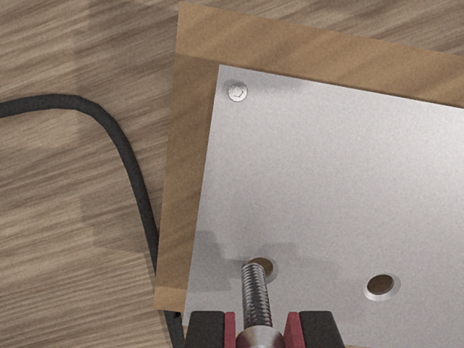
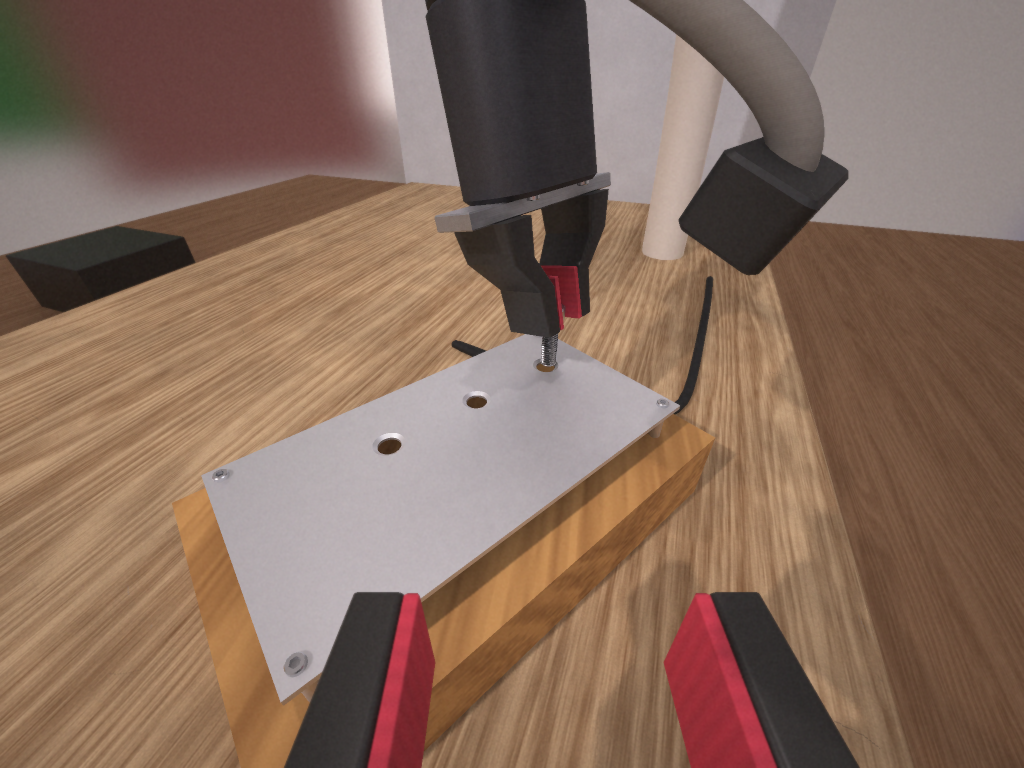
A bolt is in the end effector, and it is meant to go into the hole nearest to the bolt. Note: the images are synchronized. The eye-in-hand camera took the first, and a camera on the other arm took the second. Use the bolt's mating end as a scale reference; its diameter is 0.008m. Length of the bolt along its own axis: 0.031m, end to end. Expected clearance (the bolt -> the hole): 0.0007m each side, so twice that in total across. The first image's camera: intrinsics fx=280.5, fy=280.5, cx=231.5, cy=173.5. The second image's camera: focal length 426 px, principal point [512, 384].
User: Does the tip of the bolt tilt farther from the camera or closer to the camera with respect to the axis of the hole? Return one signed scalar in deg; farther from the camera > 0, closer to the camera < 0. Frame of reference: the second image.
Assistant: 0

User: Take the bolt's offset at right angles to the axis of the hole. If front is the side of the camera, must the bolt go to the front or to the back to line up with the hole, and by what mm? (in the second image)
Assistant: To the front, 2.1 mm.

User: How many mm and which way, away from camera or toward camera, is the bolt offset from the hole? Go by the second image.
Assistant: 2.1 mm away from the camera.

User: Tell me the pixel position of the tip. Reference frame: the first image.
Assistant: [252, 271]

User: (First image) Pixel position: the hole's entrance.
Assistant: [259, 270]

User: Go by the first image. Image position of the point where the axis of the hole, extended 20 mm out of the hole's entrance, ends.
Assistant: [267, 322]

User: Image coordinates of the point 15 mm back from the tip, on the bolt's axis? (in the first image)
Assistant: [256, 308]

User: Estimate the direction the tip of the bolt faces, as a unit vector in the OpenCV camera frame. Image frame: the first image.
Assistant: [0.00, -0.38, 0.93]

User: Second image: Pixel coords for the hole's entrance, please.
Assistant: [545, 365]

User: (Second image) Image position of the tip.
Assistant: [548, 362]

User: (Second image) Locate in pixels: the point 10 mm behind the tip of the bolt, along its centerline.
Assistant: [549, 345]

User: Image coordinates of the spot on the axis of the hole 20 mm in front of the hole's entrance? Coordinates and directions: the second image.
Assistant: [547, 329]

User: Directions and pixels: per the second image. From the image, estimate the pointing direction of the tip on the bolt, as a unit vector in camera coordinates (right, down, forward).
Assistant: [-0.01, 0.80, 0.60]

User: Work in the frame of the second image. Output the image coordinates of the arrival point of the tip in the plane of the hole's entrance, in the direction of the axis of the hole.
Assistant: [548, 362]

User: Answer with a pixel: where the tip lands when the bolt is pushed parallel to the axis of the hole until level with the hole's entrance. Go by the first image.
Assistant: [252, 271]

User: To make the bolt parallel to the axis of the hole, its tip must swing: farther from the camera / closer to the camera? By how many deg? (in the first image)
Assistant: 0 degrees

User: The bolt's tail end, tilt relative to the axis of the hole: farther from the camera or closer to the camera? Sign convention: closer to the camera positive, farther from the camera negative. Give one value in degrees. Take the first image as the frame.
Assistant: 0
